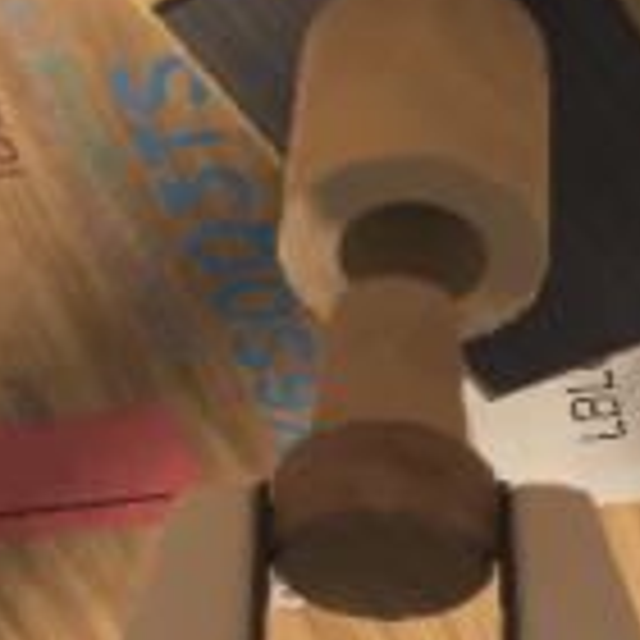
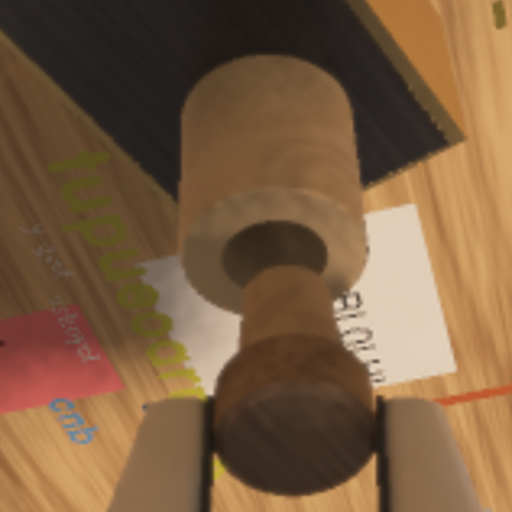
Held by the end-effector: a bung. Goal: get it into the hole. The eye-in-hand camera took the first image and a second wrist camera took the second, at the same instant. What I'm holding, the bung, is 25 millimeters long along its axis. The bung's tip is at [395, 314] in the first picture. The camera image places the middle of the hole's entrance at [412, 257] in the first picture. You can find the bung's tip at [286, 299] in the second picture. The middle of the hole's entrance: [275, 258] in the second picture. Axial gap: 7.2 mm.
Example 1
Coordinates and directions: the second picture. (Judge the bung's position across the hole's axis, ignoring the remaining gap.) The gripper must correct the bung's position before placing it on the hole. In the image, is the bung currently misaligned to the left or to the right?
To the right
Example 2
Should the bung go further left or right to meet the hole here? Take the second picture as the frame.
left
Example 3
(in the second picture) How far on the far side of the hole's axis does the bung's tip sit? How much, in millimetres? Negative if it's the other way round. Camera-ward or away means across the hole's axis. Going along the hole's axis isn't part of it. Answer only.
0.2
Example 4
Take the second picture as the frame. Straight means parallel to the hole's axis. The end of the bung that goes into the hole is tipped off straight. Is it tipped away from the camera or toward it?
away
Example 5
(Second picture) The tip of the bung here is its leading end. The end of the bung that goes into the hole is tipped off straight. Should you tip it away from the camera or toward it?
toward
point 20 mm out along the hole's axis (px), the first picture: [401, 428]
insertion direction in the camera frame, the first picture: [0.05, -0.75, 0.66]
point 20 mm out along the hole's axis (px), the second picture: [282, 379]
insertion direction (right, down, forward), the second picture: [-0.05, -0.75, 0.66]
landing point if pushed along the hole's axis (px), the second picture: [284, 258]
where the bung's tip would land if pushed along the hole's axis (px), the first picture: [399, 256]
